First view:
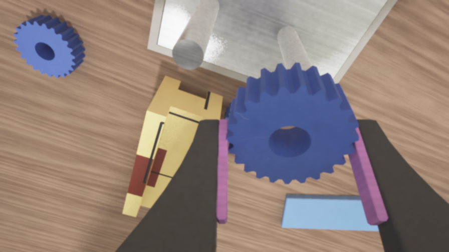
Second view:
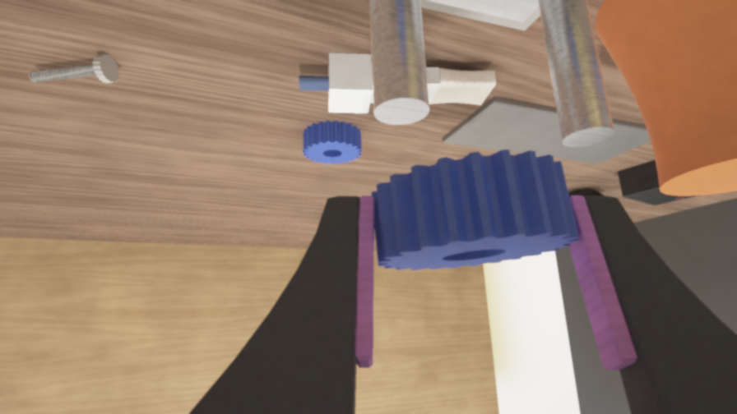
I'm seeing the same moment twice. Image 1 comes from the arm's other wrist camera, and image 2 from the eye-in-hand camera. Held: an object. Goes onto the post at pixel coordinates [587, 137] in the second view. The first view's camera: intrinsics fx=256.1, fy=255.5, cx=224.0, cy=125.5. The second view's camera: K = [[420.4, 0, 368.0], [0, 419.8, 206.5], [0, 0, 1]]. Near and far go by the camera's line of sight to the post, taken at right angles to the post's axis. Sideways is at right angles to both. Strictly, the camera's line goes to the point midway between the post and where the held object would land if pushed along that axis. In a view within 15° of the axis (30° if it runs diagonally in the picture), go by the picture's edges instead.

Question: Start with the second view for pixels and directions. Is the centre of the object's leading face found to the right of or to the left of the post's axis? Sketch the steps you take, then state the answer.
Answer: Leading end at (462, 187), post at (587, 137)
Gap along the axis ≈ 12.6 mm
Pushed straight on, it lands at (455, 116)
Its miss has a component of 126.9 px to the left
Scale that way ≈ 5.94 px/mm
Offset = 126.9 / 5.94 = 21.4 mm
So: left
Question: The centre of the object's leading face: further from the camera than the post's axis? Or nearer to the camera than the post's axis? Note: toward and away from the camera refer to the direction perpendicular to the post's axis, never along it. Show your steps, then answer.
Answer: The second view: leading end at (462, 187), post at (587, 137)
The first view: leading end at (286, 114), post at (187, 55)
Let g be the gap along the axis, d the offset away from the second view's camera, and s the offset to the right in the second view
s ≈ -21.4 mm
In the second view it looks 3.6 mm out along the axis: 0.93 g + 0.36 d + 0.04 s = 3.6
In the first view it looks 29.4 mm across the axis (right is positive): -0.76 d - 0.65 s = 29.4
Solving: g = 12.7 mm, d = -20.4 mm
So: nearer
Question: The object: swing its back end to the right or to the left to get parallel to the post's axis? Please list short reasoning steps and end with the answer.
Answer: Leading end at (462, 187)
10 mm back along its center line: (472, 248)
If it were straight, that would be at (469, 248)
The difference has a component of 3.4 px to the right
At about 6.55 px/mm, that's 3.4 / 6.55 = 0.5 mm
Its back end leans asin(0.5 / 10) = 3° that way, so its leading end points to the left
So: left
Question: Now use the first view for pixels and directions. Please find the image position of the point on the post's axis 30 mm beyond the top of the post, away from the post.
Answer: (160, 117)
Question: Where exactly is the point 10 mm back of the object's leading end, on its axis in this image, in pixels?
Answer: (289, 139)
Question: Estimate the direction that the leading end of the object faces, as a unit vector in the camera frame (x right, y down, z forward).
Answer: [0.12, -0.62, 0.78]
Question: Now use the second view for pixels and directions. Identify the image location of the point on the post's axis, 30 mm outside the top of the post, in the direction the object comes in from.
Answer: (617, 295)
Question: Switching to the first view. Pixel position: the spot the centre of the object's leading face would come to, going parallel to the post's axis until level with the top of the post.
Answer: (280, 90)
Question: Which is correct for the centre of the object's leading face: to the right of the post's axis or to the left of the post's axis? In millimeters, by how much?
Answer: 27.9 mm right
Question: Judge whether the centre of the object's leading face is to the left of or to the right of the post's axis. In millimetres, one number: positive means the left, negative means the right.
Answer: -27.9
